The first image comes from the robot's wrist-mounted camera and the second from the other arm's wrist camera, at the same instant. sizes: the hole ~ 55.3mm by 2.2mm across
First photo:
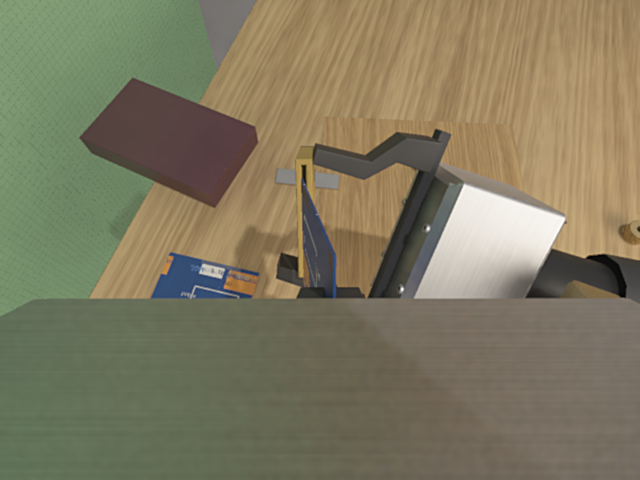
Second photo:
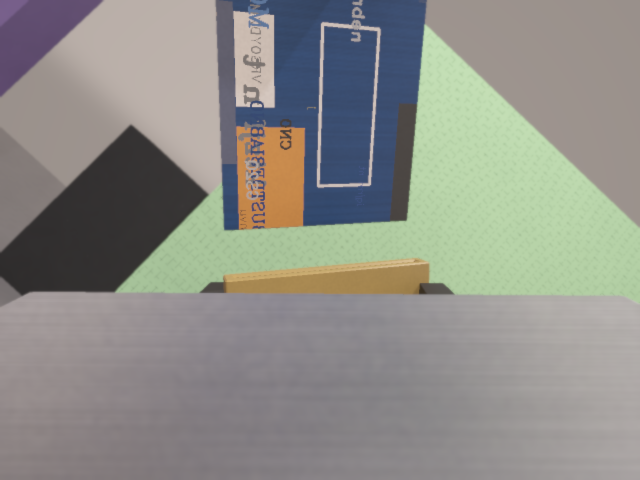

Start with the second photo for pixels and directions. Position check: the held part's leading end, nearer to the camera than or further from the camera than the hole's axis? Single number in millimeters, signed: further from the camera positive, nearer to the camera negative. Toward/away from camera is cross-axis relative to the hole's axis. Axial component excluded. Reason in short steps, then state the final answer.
The second photo: tip at (321, 225), hole at (331, 267)
The first photo: tip at (303, 236), hole at (304, 221)
Let g be the gap along the axis, d the offset away from the second photo's camera, and s the offset to the right in the second photo
s ≈ -2.6 mm
In the second photo it looks 12.1 mm out along the axis: 0.98 g + 0.22 d = 12.1
In the first photo it looks 0.4 mm across the axis (right is positive): -0.99 d + 0.14 s = 0.4
Solving: g = 12.5 mm, d = -0.8 mm
Final answer: -0.8

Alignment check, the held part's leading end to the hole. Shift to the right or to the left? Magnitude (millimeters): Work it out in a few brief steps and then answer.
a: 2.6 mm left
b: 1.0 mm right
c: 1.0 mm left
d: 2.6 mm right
Tip at (321, 225), hole at (331, 267)
Gap along the axis ≈ 12.6 mm
Pushed straight in, it lands at (322, 268)
Its miss has a component of 9.1 px to the left
Scale that way ≈ 3.46 px/mm
Offset = 9.1 / 3.46 = 2.6 mm
Final answer: d

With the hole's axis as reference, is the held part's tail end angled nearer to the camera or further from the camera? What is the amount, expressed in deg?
nearer, 9 deg
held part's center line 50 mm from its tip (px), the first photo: (317, 286)
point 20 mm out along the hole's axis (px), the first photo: (302, 236)
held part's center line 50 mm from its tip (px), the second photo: (327, 32)
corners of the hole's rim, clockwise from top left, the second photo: (234, 275), (413, 259), (417, 261), (235, 277)
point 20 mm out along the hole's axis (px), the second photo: (330, 198)
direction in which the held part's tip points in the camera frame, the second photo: [-0.03, 0.96, 0.29]
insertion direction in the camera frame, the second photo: [0.02, 0.99, 0.14]
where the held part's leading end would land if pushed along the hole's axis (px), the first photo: (304, 226)

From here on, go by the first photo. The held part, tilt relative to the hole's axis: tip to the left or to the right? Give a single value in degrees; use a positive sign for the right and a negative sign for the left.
-9

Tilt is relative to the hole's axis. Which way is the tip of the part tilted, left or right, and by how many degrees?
Left, 9 degrees
